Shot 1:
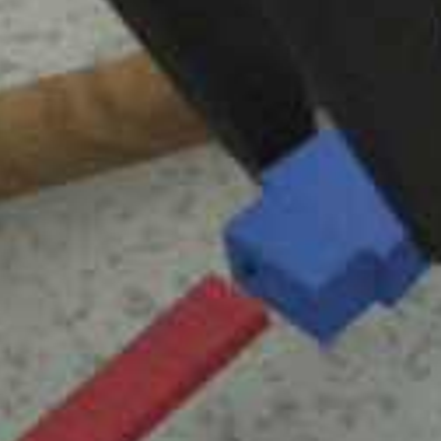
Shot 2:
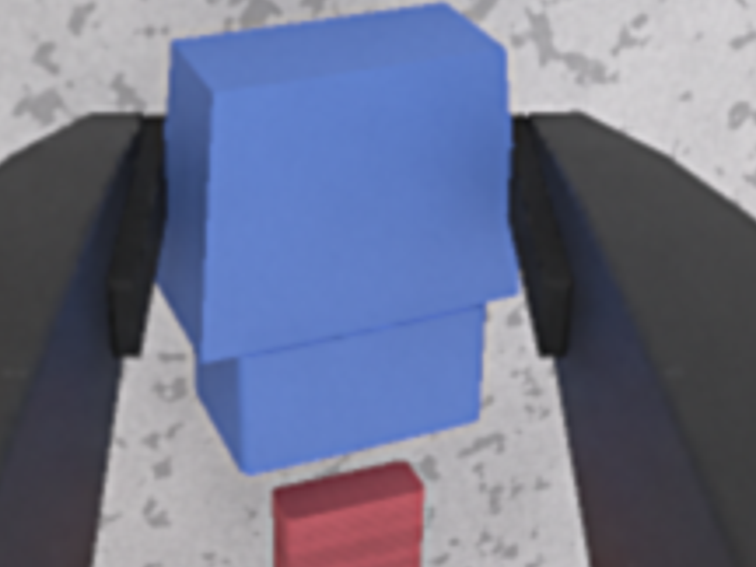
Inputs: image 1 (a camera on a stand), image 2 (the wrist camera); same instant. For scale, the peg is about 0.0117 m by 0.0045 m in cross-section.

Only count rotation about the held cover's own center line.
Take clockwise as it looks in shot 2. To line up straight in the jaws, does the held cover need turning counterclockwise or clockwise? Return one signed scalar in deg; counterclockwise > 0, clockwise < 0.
-21.3
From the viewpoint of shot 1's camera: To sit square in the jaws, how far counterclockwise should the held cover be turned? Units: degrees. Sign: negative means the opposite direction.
21.3
